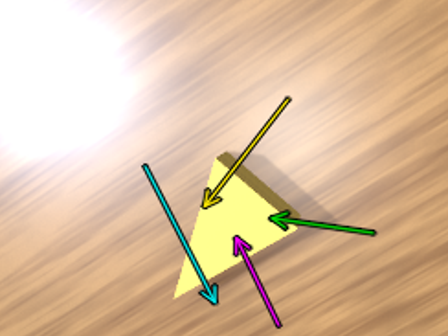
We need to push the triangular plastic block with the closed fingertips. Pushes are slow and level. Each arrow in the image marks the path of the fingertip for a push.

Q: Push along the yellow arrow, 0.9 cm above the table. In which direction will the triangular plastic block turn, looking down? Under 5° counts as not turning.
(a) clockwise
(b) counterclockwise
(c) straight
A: b
